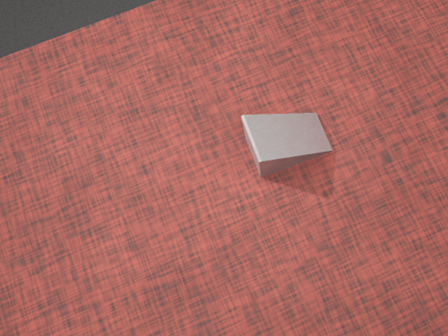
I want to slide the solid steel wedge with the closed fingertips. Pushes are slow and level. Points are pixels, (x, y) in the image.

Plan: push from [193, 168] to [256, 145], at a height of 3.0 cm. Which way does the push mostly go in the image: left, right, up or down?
right

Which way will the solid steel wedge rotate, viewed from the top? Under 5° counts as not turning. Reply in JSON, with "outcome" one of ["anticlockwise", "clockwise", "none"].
{"outcome": "none"}
